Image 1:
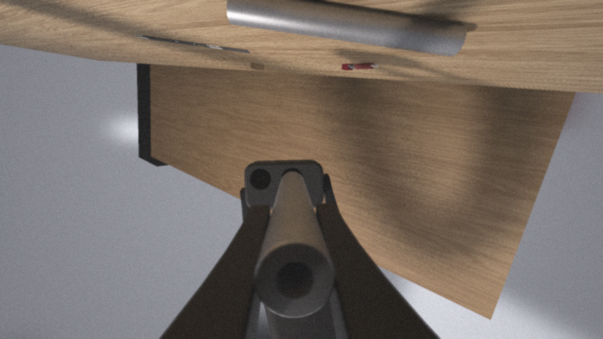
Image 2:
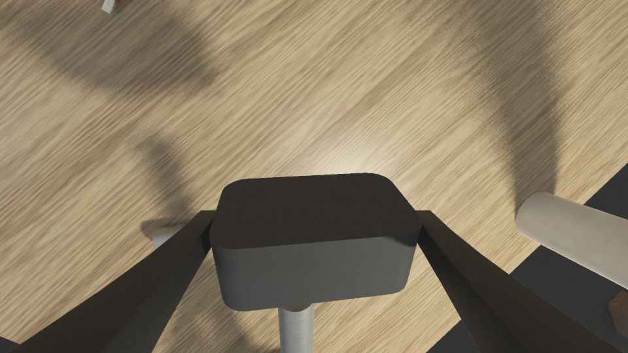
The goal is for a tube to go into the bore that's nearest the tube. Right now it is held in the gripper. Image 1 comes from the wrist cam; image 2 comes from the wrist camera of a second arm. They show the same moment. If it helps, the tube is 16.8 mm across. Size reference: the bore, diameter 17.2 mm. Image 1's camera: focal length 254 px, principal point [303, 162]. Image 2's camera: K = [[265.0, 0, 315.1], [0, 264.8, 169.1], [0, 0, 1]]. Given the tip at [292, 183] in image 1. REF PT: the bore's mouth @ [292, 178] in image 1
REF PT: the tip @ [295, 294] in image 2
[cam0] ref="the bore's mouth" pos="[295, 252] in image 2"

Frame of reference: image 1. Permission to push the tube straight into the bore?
Yes. It's lined up and straight, so guide it straight in.
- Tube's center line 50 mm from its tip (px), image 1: [292, 198]
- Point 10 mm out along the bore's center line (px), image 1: [292, 180]
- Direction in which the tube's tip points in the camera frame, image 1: [-0.05, -0.07, 1.00]
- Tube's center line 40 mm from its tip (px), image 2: [296, 346]
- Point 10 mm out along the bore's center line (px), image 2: [295, 269]
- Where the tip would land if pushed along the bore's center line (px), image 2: [295, 252]
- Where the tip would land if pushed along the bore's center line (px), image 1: [292, 178]
